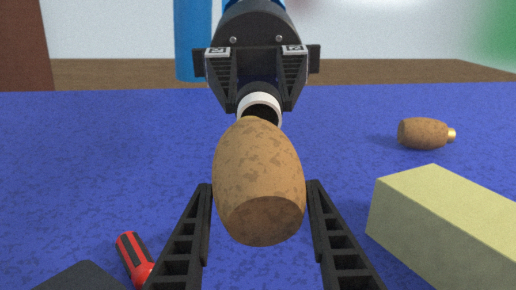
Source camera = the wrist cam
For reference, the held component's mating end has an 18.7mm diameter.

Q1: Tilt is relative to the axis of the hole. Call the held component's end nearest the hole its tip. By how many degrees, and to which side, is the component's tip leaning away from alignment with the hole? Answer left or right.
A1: 5.6 degrees, left
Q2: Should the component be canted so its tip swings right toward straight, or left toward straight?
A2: Right
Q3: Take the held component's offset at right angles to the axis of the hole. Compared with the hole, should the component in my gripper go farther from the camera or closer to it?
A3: It should go closer to the camera.
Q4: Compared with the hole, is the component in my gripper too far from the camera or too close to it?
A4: It's too far from the camera.
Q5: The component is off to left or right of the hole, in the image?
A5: Left
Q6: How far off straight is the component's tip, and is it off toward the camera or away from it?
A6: 7.4°, toward the camera
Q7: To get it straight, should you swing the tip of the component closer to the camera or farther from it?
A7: farther
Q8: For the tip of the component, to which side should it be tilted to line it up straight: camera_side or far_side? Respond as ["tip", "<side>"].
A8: ["tip", "far_side"]
